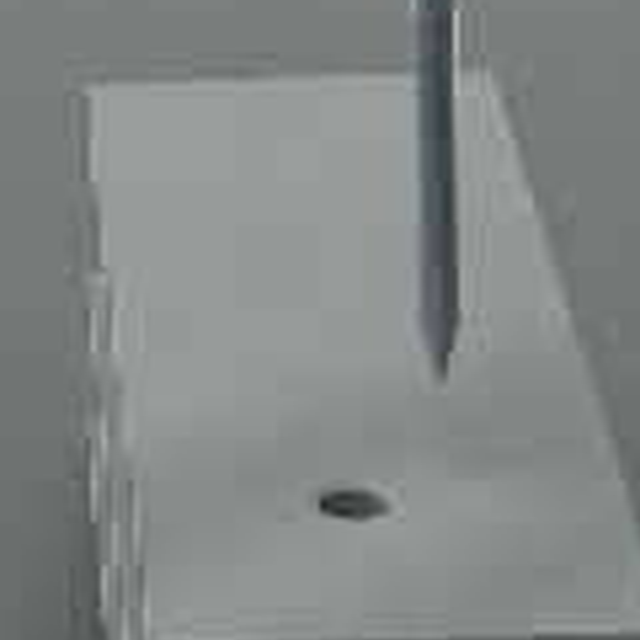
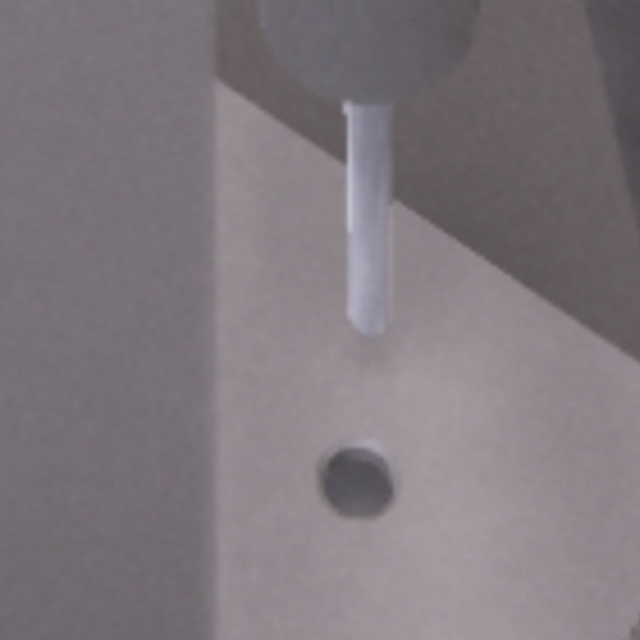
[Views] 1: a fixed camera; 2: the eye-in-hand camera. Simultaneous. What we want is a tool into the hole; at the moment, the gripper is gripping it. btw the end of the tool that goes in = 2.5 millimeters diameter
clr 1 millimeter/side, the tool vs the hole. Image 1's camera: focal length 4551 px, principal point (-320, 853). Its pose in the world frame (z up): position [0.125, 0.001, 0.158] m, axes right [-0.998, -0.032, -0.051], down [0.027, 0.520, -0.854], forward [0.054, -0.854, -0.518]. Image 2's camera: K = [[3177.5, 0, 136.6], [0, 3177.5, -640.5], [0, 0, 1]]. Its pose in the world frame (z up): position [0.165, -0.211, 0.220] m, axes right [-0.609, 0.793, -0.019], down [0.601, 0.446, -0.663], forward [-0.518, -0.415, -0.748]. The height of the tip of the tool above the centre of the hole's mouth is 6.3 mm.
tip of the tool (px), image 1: (440, 381)
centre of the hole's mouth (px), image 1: (354, 499)
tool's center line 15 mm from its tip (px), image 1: (437, 151)
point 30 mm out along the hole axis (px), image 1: (367, 36)
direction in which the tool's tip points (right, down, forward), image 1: [0.09, 0.86, 0.50]
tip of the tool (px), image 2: (370, 338)
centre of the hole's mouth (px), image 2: (358, 479)
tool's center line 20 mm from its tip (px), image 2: (369, 191)
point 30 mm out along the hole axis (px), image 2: (376, 255)
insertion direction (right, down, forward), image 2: [0.02, 0.66, 0.75]
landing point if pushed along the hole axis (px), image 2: (367, 382)
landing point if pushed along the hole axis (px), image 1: (436, 474)
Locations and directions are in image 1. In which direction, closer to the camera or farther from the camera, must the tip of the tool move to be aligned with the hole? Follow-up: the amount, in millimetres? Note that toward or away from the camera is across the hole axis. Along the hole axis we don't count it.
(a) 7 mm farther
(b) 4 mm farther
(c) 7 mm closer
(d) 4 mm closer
d
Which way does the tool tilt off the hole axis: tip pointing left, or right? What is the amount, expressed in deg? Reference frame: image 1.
3° right
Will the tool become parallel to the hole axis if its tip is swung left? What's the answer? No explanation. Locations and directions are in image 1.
yes
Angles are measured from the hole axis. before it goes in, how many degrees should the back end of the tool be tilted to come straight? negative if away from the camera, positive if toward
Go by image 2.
-2°
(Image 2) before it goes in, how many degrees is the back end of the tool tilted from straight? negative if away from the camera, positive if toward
+2°
